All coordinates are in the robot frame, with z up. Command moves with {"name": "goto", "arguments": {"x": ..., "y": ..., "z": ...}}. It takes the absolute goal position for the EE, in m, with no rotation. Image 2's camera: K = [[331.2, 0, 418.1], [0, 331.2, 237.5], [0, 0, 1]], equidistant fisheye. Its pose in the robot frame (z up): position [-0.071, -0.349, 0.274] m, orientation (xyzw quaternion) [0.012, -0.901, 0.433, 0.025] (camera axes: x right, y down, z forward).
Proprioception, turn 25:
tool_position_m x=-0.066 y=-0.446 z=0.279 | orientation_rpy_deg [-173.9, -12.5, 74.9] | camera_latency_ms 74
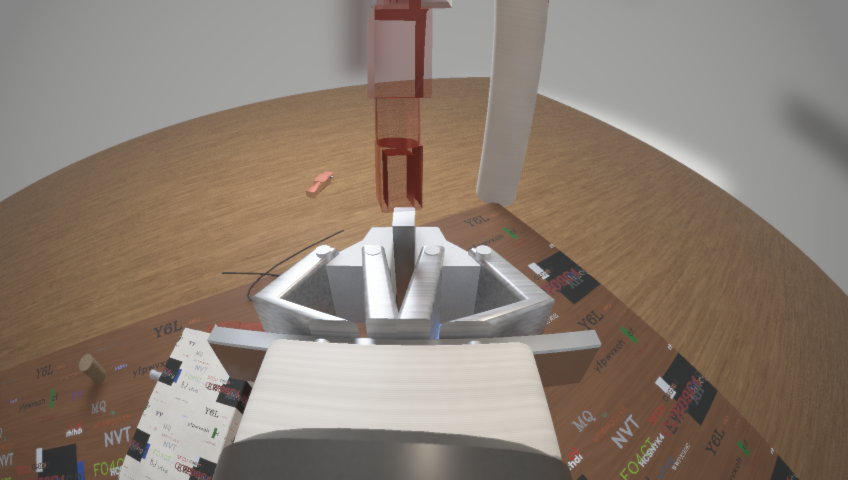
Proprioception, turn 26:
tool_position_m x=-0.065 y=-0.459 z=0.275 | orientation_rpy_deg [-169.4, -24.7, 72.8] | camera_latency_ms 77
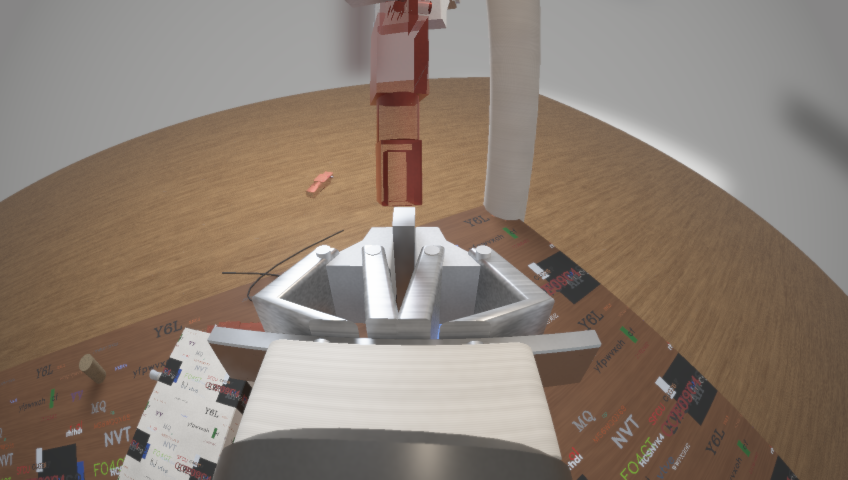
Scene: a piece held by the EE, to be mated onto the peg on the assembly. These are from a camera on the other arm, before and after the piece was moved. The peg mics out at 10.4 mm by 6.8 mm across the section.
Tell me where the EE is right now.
x=-0.065 y=-0.459 z=0.275

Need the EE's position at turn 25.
x=-0.066 y=-0.446 z=0.279
